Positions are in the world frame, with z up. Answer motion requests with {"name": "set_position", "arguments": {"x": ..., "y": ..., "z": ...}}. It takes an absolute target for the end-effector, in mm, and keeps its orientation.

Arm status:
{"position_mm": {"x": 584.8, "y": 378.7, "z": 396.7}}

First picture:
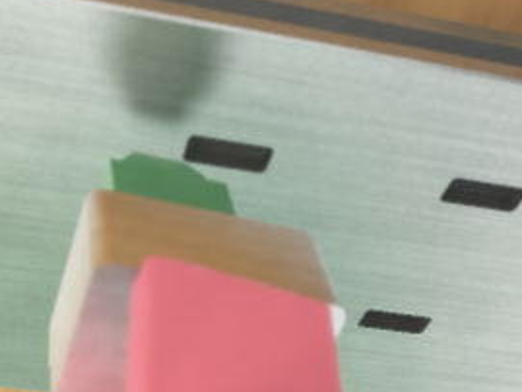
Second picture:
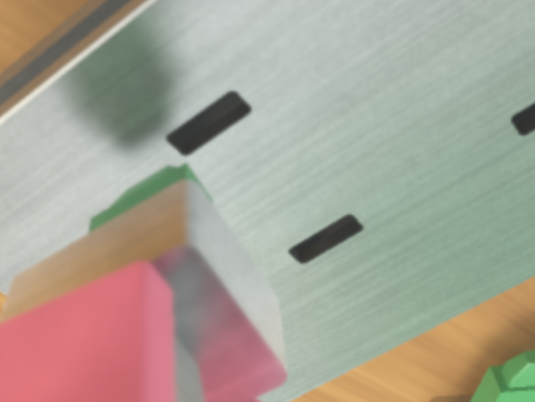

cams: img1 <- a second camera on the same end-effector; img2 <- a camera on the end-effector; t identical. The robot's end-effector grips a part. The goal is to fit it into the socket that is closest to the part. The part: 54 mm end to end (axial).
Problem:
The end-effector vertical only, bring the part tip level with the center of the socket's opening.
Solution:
{"name": "set_position", "arguments": {"x": 584.8, "y": 378.7, "z": 391.9}}
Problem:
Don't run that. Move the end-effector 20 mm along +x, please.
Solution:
{"name": "set_position", "arguments": {"x": 604.8, "y": 378.7, "z": 396.7}}
